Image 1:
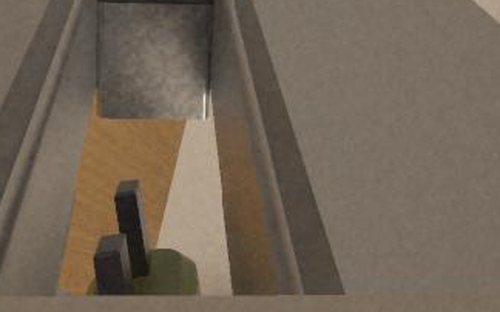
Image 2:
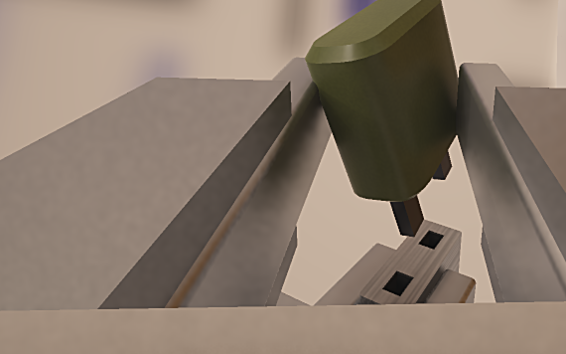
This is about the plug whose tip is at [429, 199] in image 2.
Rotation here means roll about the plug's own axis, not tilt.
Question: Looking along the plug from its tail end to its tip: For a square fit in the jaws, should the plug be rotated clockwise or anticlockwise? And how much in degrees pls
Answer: 26° anticlockwise
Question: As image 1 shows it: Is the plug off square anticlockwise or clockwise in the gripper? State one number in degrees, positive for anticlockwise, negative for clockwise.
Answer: 26
